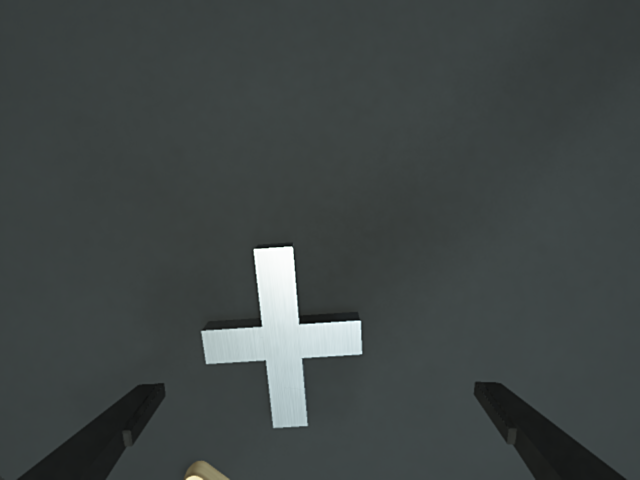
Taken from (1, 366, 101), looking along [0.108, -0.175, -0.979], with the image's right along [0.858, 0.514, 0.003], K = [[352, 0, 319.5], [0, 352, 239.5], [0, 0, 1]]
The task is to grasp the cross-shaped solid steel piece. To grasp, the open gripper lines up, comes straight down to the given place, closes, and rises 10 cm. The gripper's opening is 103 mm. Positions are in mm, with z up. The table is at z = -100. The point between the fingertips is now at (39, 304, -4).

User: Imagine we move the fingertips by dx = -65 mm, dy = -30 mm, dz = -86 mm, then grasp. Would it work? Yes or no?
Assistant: No

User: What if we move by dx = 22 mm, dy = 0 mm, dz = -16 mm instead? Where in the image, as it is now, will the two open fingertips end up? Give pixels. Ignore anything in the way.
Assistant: (235, 389) and (501, 387)

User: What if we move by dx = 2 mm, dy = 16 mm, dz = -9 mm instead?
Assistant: (202, 341) and (494, 340)

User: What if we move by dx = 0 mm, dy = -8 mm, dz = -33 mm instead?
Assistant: (190, 354) and (429, 353)

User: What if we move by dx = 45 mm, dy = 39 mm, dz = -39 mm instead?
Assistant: (335, 312) and (570, 311)

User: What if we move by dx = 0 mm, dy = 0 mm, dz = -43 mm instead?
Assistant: (205, 330) and (432, 329)

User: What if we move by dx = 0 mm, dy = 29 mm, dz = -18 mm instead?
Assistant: (220, 299) and (497, 297)

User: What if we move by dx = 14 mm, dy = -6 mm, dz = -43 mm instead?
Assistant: (226, 354) and (449, 353)

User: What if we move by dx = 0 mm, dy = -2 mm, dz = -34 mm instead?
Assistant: (197, 344) and (436, 343)
